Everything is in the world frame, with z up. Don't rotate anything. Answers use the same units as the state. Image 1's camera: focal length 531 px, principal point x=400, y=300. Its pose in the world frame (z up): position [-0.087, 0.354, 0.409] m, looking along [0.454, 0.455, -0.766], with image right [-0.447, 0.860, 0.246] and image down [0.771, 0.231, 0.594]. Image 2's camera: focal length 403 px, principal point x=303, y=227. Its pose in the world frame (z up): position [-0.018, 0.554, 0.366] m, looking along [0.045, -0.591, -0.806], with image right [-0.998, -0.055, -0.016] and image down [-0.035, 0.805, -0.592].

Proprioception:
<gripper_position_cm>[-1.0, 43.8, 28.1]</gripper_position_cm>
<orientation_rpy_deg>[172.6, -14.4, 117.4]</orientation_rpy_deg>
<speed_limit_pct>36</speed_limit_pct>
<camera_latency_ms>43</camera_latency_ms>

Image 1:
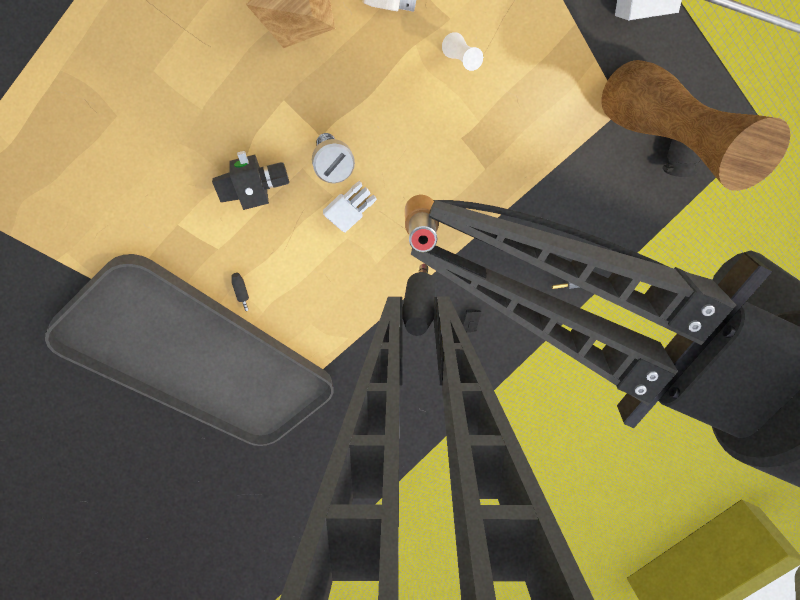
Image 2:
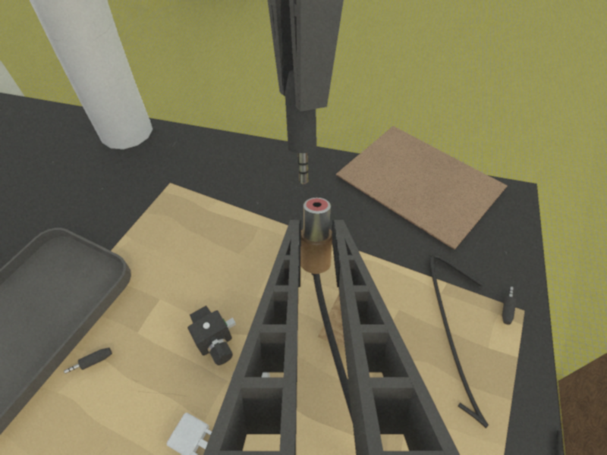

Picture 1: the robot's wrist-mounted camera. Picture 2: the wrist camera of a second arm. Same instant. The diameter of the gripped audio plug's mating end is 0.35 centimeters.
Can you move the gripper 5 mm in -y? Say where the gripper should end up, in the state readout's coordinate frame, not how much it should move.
[-1.0, 43.3, 28.1]
